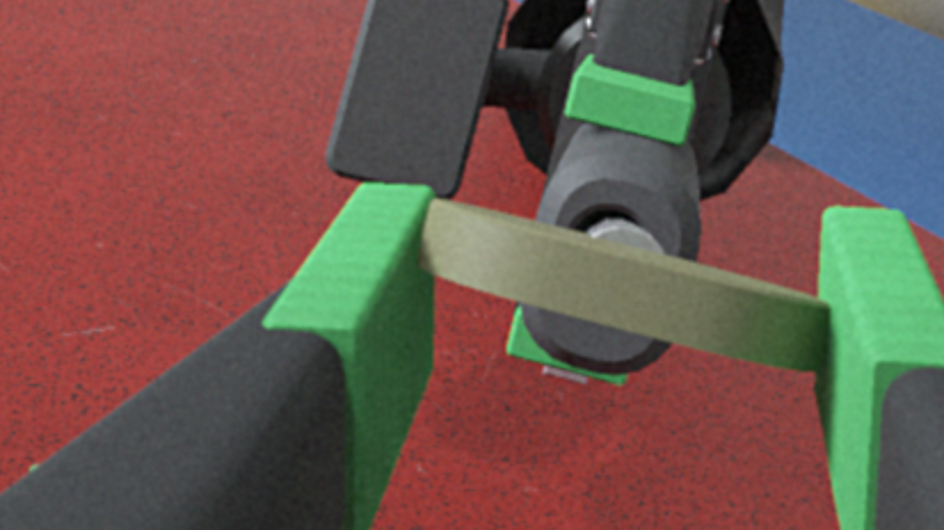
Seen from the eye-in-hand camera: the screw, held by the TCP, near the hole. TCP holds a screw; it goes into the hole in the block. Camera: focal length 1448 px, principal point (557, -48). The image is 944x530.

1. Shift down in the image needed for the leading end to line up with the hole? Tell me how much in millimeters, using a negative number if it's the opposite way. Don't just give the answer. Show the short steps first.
Leading end at (616, 262), hole at (608, 247)
Gap along the axis ≈ 23.5 mm
Pushed straight in, it lands at (625, 214)
Its miss has a component of 33.8 px up in the image
Scale that way ≈ 8.94 px/mm
Offset = 33.8 / 8.94 = 3.8 mm
=> +3.8
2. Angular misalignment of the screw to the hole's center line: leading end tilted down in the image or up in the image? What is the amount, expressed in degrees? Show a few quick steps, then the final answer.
Leading end at (616, 262)
30 mm back along its center line: (622, 280)
If it were straight, that would be at (599, 353)
The difference has a component of 71.4 px up in the image
At about 13.33 px/mm, that's 71.4 / 13.33 = 5.4 mm
Its rear end leans asin(5.4 / 30) = 10° that way, so its leading end points down in the image
=> 10° down
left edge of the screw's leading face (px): (575, 261)
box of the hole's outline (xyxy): [570, 210, 645, 285]
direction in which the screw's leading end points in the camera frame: [0.02, 0.17, 0.99]
